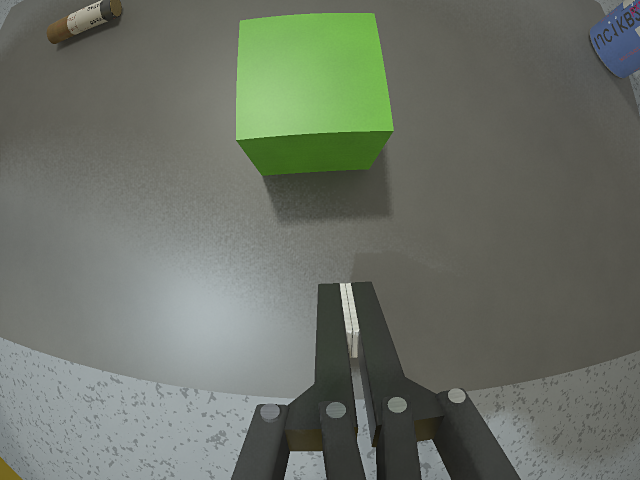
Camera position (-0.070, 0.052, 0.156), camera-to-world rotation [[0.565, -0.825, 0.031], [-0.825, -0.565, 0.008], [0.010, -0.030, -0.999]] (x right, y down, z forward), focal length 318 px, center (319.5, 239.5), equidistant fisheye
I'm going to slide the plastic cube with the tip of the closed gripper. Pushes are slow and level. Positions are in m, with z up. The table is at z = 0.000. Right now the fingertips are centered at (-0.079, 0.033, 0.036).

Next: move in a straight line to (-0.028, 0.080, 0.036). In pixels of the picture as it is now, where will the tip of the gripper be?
(318, 121)

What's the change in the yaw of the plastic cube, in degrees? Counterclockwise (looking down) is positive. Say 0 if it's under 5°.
0
